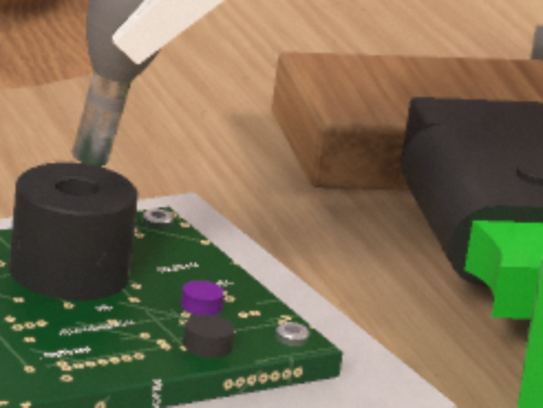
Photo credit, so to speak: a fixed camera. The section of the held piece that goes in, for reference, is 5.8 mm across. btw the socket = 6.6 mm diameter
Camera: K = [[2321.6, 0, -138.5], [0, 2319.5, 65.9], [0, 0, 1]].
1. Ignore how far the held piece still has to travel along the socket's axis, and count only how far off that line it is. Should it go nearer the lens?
No
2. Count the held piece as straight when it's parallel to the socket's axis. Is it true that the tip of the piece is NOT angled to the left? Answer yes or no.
no
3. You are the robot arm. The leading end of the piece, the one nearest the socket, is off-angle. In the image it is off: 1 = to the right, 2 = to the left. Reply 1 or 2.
2
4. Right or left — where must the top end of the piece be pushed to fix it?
It must be pushed to the left.
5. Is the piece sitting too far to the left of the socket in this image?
No
